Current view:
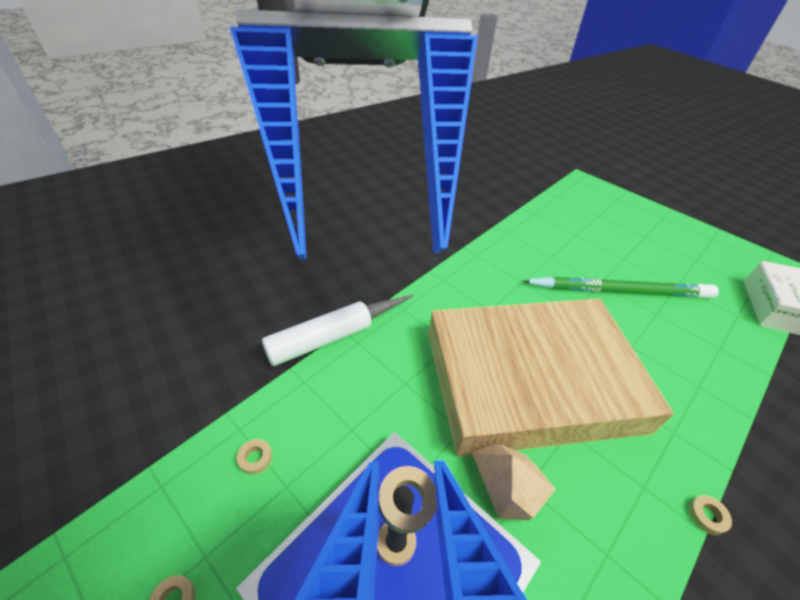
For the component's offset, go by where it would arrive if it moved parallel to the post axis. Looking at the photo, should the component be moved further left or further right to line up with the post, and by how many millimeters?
Further left, 1 mm

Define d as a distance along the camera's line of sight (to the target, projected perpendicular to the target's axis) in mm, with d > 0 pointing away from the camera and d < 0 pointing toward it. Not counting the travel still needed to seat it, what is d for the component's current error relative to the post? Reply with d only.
-7

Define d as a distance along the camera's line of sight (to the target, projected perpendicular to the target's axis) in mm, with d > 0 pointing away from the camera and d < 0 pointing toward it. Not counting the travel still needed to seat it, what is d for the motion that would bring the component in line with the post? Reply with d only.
7

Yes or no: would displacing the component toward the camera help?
No

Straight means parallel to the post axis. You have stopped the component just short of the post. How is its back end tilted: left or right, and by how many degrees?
Right, 5.6°
